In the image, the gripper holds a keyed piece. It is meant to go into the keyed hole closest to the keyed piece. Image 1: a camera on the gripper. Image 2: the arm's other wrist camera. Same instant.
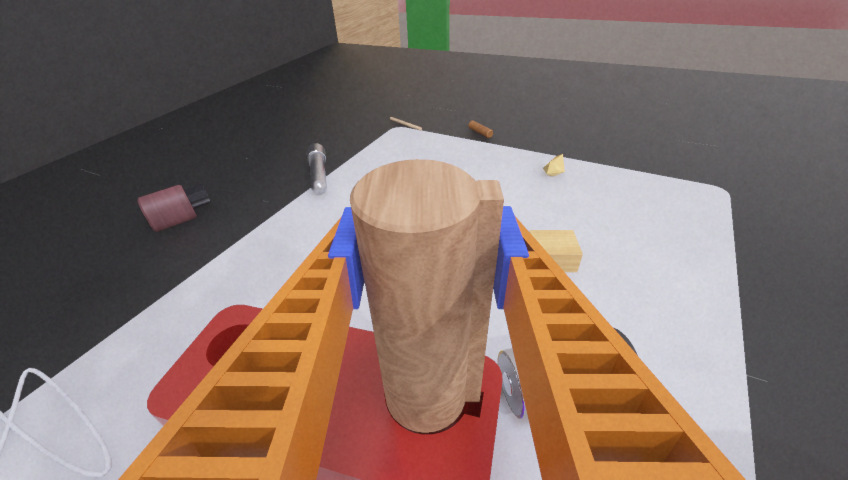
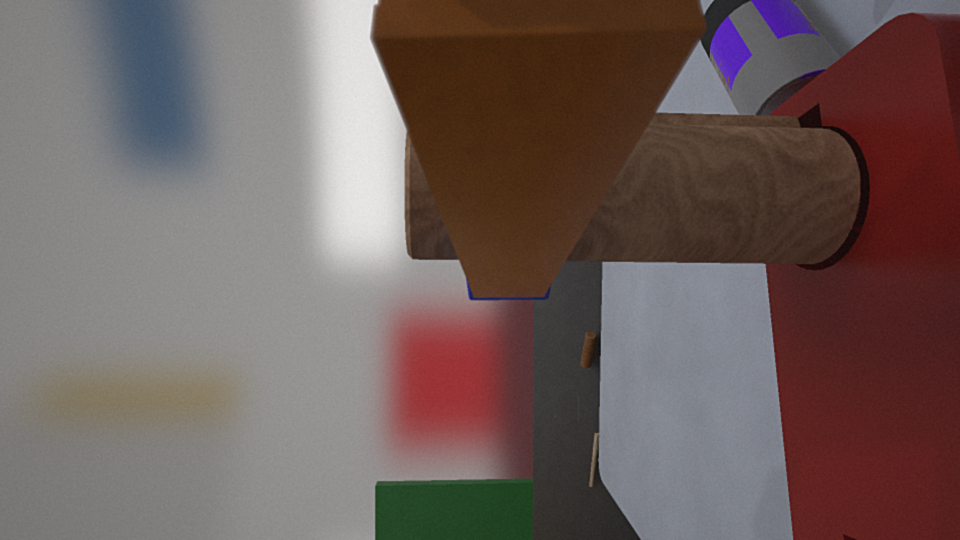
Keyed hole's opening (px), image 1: (426, 391)
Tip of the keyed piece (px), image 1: (425, 393)
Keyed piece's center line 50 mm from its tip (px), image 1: (421, 322)
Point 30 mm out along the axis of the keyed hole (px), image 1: (424, 352)
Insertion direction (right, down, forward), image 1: [0.05, 0.77, 0.64]
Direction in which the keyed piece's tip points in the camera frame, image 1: [0.04, 0.77, 0.64]
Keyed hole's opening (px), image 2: (814, 199)
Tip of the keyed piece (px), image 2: (814, 197)
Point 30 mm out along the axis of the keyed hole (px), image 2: (706, 197)
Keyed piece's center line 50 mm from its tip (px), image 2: (628, 194)
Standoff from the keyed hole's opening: 1 mm
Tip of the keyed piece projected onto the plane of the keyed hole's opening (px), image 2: (819, 197)
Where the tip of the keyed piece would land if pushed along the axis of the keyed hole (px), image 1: (425, 395)

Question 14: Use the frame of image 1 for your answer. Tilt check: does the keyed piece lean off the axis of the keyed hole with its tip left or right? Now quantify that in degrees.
Left, 0.3°

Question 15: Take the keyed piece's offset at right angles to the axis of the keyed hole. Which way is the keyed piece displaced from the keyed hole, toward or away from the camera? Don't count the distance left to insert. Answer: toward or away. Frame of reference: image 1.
toward

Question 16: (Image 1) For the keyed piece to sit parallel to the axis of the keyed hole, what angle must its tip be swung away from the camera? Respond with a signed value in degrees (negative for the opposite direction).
-0.1

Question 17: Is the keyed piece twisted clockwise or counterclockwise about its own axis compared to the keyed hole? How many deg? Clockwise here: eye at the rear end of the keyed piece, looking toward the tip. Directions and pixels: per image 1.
Counterclockwise, 14.8°

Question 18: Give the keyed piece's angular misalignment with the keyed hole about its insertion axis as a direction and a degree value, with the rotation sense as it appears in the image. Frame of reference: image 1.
anticlockwise 14.8 deg
